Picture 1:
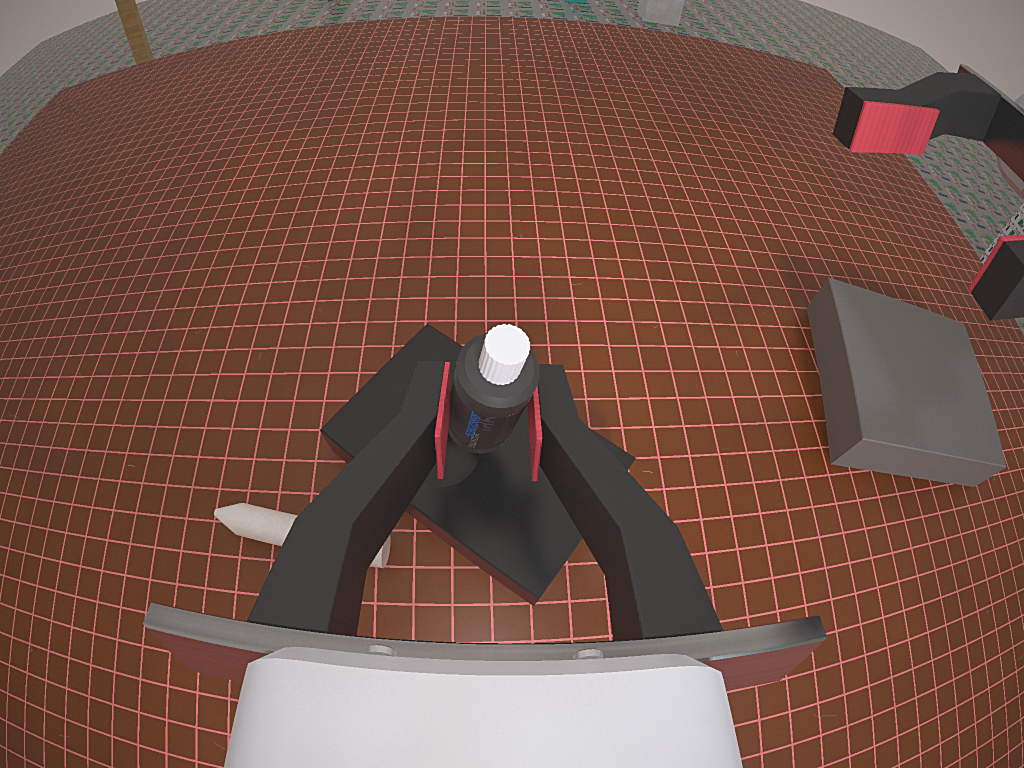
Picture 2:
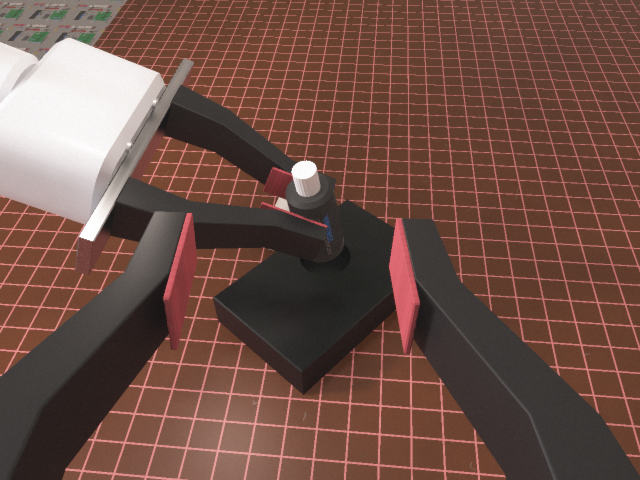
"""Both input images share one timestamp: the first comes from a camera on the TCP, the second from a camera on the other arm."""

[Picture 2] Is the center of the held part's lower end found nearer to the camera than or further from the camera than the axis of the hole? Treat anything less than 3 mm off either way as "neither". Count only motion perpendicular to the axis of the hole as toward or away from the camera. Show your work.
Picture 2: bottom at x=322, y=246, hole at x=325, y=256
Picture 1: bottom at x=478, y=423, hole at x=441, y=451
Let g be the gap along the axis, d the offset away from picture 2's camera, and s the offset to the right in picture 2
s ≈ -1.0 mm
In picture 2 it looks 5.0 mm out along the axis: 0.68 g + 0.73 d = 5.0
In picture 1 it looks 14.4 mm across the axis (right is positive): -1.0 d + 0.08 s = 14.4
Solving: g = 22.9 mm, d = -14.5 mm
Answer: Nearer

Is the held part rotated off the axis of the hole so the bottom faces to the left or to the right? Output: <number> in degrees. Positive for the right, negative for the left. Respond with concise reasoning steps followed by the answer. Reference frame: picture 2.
Bottom at x=322, y=246
50 mm back along its center line: x=307, y=181
If it were straight, that would be at x=321, y=172
The difference has a component of 14.5 px to the left
At about 2.16 px/mm, that's 14.5 / 2.16 = 6.7 mm
Its upper end leans asin(6.7 / 50) = 8° that way, so its bottom points to the right
Answer: 8

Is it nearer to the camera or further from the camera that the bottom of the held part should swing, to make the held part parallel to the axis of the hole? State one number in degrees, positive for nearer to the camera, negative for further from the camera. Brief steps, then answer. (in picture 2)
Bottom at x=322, y=246
50 mm back along its center line: x=307, y=181
If it were straight, that would be at x=321, y=172
The difference has a component of 7.9 px nearer to the camera
At about 1.38 px/mm, that's 7.9 / 1.38 = 5.7 mm
Its upper end leans asin(5.7 / 50) = 7° that way, so its bottom points further from the camera
Answer: 7

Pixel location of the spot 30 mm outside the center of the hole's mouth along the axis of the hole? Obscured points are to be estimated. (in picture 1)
x=435, y=415

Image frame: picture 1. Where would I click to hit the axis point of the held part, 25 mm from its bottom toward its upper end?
x=488, y=395

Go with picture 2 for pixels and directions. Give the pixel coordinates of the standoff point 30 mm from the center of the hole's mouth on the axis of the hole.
x=324, y=217

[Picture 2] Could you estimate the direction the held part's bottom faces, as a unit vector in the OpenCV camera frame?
[0.15, 0.61, 0.78]

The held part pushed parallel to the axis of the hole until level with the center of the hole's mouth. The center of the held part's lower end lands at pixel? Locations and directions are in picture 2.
x=323, y=275

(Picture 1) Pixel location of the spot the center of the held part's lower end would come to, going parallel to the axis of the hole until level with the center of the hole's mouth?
x=479, y=450
